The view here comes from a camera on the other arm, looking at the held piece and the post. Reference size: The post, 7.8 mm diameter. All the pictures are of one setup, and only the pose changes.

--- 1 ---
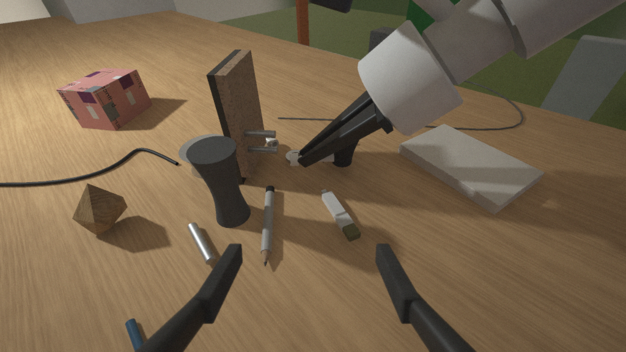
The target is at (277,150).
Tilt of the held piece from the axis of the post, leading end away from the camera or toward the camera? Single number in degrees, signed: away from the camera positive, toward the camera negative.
-7

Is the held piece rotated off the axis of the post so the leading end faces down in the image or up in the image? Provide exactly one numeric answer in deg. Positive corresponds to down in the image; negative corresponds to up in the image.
8
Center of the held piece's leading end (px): (290,159)
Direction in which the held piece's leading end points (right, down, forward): [-1.00, 0.09, -0.01]

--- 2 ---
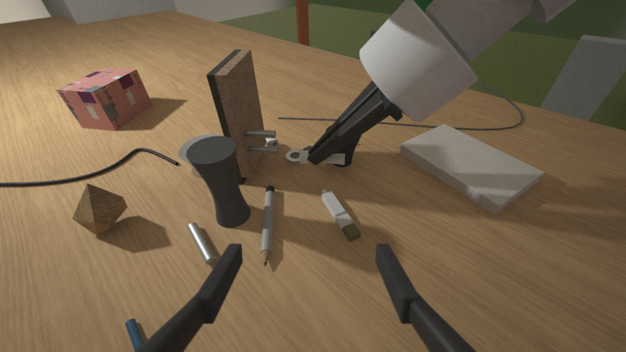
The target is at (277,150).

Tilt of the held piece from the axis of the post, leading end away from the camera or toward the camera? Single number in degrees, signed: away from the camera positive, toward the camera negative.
0

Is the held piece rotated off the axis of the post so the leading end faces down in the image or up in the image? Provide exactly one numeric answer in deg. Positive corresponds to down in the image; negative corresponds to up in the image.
0
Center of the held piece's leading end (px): (300,156)
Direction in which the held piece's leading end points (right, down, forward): [-0.99, -0.06, 0.11]

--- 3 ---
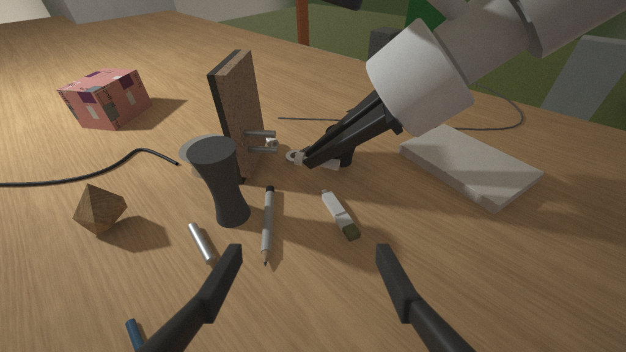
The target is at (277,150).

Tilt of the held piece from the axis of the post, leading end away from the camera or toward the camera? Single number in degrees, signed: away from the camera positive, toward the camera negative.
8

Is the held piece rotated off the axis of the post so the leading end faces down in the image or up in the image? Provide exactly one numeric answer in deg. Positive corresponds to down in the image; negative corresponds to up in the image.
-6
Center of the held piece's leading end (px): (296,158)
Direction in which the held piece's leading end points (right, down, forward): [-0.96, -0.17, 0.23]

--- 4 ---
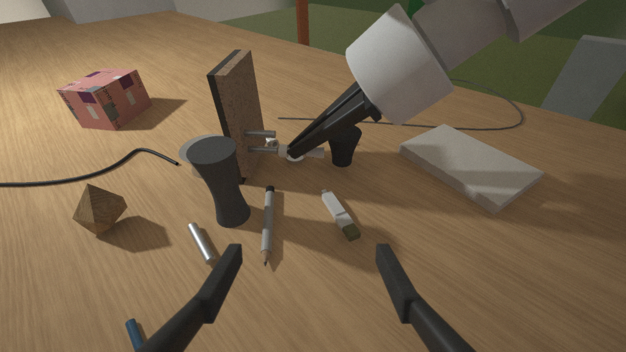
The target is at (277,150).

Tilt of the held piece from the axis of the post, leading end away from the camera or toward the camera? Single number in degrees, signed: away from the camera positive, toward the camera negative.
0

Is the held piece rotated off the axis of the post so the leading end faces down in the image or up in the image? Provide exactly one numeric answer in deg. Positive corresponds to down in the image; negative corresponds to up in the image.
0
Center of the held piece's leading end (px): (279,150)
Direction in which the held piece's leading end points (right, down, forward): [-0.99, -0.06, 0.10]

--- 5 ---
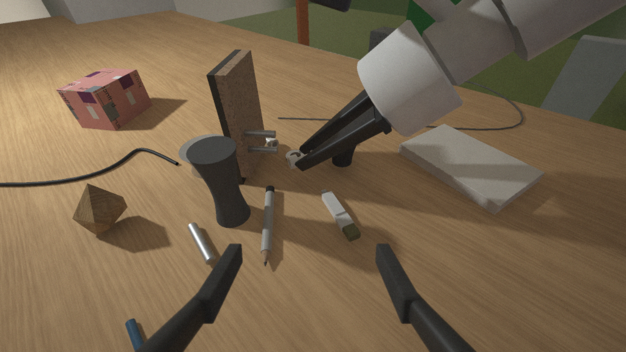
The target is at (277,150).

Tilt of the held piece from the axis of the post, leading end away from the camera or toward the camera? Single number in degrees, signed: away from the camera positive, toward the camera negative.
-26

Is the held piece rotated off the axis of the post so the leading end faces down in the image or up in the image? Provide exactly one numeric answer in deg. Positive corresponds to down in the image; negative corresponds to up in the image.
19
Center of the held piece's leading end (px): (289,162)
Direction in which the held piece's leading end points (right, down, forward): [-0.91, 0.29, -0.30]

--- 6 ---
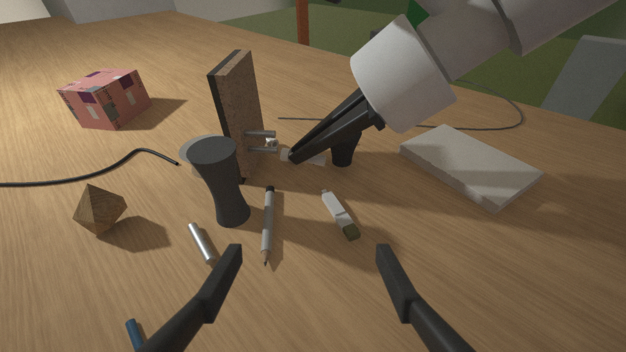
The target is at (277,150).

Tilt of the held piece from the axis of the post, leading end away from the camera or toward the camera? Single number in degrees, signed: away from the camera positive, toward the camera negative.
7

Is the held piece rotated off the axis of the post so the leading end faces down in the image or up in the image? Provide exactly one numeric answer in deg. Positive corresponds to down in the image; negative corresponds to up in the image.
-6
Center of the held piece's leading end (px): (282,154)
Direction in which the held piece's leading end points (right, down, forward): [-0.96, -0.16, 0.22]

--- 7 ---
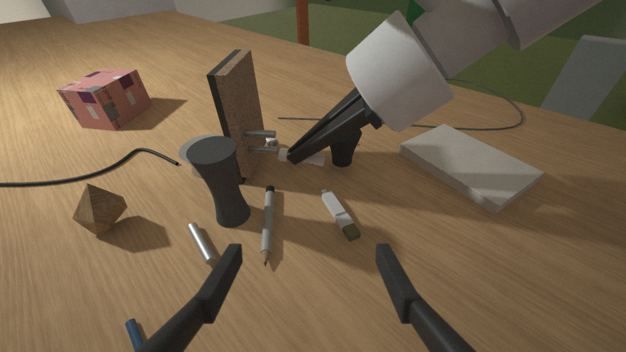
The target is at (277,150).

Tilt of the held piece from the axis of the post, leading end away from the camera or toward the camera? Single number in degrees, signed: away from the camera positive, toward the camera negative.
4

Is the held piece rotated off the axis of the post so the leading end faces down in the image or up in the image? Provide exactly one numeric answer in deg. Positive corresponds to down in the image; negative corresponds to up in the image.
-5
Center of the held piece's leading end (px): (280,154)
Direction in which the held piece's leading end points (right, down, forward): [-0.97, -0.15, 0.17]

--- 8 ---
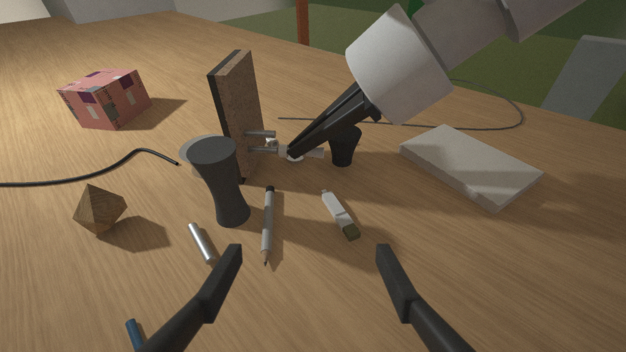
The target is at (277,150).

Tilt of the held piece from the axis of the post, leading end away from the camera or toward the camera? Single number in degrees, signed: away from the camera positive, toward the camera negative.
0

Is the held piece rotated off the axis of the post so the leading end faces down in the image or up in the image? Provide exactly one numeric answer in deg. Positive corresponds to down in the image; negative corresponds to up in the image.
0
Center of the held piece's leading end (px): (279,150)
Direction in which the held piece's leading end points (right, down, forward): [-0.99, -0.06, 0.11]
